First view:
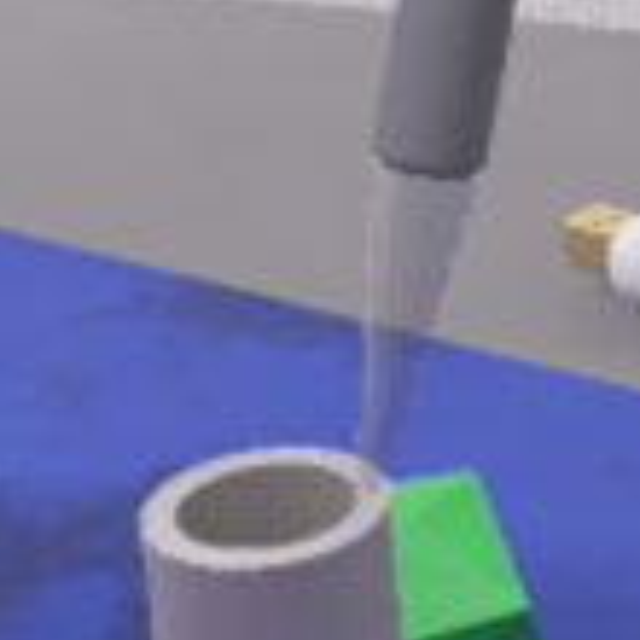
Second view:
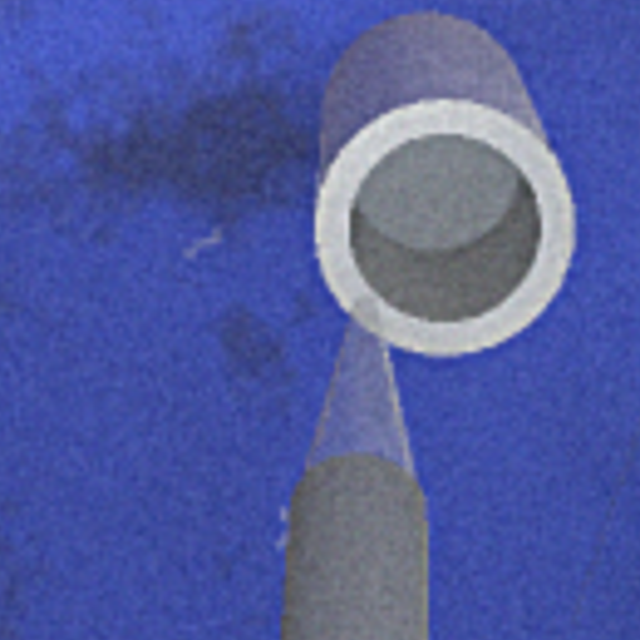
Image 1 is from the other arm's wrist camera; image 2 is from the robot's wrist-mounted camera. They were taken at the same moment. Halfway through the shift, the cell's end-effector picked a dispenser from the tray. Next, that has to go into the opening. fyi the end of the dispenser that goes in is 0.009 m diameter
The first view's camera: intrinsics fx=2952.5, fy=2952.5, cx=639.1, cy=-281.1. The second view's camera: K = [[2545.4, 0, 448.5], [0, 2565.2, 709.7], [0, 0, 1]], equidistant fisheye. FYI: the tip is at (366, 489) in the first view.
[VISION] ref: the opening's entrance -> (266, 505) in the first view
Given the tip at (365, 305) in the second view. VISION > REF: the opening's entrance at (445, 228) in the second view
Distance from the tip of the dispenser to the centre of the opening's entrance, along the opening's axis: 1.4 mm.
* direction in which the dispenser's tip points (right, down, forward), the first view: [-0.18, 0.98, 0.04]
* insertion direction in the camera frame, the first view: [0.06, 0.97, 0.21]
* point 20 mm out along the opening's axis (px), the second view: (454, 284)
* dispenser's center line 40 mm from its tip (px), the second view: (354, 608)
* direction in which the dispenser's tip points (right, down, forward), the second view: [-0.01, -0.64, 0.77]
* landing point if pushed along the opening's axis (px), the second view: (365, 300)
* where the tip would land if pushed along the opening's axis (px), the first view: (368, 505)

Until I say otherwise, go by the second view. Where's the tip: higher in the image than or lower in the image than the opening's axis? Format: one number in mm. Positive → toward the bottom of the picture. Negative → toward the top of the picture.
5.9

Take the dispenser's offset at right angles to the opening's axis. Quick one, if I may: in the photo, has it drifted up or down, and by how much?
Down, 5.9 mm

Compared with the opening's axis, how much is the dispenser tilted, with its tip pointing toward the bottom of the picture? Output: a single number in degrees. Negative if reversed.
-17

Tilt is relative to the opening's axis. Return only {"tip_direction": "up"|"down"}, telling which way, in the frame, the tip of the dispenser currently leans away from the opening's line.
{"tip_direction": "up"}

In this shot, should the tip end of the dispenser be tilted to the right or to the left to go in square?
It should be tilted to the left.

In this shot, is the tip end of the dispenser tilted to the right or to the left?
It's tilted to the right.

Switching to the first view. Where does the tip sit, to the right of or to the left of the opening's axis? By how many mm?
right, 8.4 mm

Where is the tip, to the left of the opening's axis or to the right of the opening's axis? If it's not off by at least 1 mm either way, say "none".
right

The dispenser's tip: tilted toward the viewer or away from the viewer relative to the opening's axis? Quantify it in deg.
toward, 8°

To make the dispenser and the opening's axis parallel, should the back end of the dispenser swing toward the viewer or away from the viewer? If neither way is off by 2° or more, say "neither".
toward
